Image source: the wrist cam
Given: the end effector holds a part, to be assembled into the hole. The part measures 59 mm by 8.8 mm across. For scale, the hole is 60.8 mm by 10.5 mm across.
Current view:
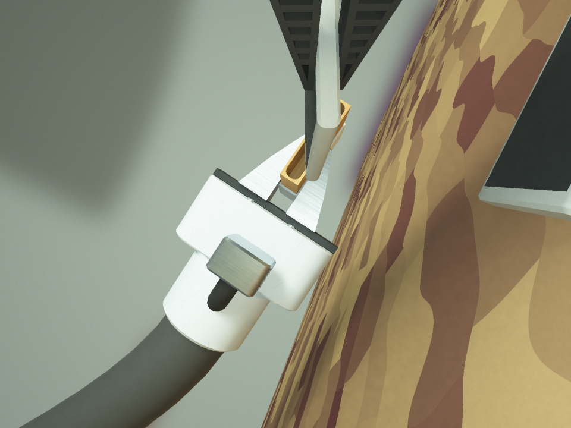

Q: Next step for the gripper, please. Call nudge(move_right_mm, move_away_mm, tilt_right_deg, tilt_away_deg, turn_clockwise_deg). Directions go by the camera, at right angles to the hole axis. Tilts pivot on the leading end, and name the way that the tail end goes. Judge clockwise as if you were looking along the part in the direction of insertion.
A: nudge(3.0, 0.1, 0, 0, 34)
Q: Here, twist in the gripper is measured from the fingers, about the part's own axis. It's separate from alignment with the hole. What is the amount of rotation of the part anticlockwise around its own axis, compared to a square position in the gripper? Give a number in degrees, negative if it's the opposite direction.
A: 0.0
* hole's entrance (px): (315, 139)
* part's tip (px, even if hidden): (311, 136)
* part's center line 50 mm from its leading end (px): (317, 104)
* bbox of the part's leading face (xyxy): [306, 94, 317, 179]
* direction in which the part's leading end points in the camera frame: [0.01, 0.11, 0.99]
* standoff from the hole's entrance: 4.3 mm
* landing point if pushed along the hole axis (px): (311, 138)
